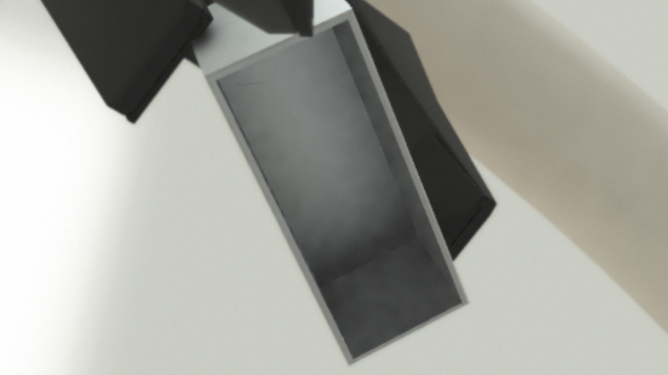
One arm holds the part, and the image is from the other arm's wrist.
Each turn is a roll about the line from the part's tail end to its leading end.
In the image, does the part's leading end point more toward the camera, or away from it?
toward
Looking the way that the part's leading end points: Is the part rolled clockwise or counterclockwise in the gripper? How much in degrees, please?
counterclockwise, 30°
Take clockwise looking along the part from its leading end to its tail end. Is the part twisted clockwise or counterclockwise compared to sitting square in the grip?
clockwise
